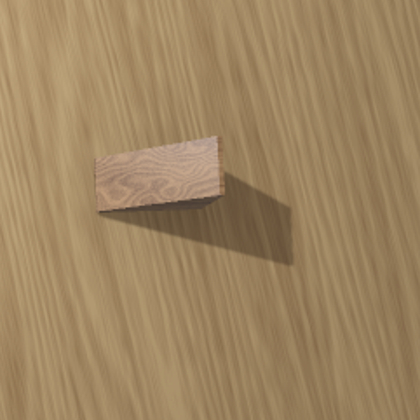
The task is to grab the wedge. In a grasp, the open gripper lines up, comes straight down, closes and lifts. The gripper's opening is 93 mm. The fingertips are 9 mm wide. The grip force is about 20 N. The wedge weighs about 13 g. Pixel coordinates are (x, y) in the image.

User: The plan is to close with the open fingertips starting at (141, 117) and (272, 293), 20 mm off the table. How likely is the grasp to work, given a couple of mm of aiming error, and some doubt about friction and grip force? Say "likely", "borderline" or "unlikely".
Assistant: borderline
